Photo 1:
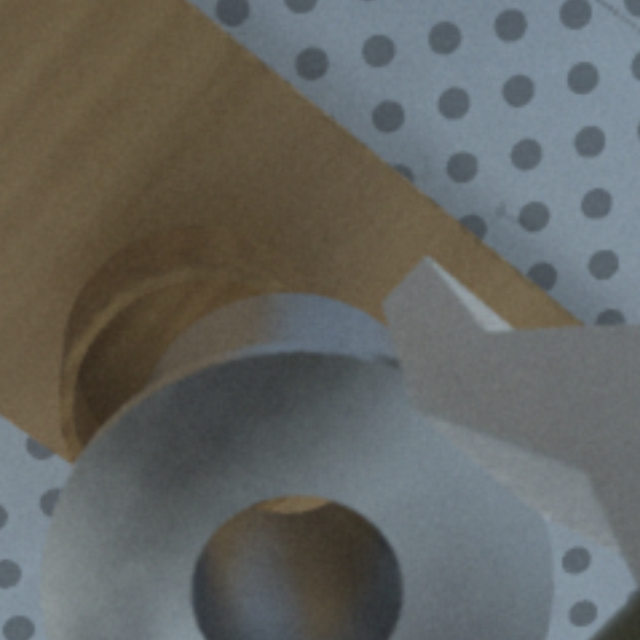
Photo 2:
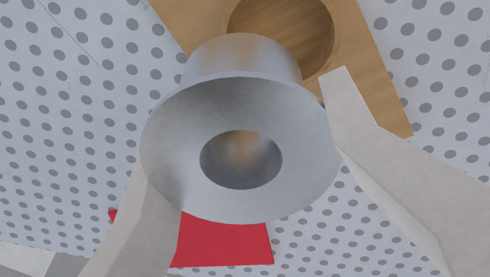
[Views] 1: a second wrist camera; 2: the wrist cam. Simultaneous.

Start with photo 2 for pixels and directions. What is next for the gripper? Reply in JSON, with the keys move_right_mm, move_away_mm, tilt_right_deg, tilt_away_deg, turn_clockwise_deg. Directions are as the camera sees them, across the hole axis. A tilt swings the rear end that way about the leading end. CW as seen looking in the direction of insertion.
{"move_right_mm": 8.6, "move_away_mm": -5.0, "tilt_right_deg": -6, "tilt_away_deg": -2, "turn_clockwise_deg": 0}
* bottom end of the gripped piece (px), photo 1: [286, 435]
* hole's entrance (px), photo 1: [203, 402]
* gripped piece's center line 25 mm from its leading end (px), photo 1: [295, 571]
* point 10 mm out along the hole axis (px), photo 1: [210, 441]
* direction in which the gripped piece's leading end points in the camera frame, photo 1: [0.00, -0.20, 0.98]
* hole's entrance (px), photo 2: [279, 38]
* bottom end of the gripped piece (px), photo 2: [241, 87]
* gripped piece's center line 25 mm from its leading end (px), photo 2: [241, 151]
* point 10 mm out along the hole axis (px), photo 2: [278, 54]
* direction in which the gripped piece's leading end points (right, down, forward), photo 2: [0.00, -0.66, 0.76]
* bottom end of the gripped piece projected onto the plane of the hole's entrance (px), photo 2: [249, 49]
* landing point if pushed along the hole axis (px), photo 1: [260, 348]
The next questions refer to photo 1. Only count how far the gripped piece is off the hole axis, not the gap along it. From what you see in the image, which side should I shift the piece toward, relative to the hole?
The left
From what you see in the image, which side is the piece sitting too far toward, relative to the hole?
The right
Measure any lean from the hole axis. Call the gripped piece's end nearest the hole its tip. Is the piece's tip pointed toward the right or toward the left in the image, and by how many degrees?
Toward the right, 6.1°
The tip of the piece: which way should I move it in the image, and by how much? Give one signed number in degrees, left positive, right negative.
6.1°
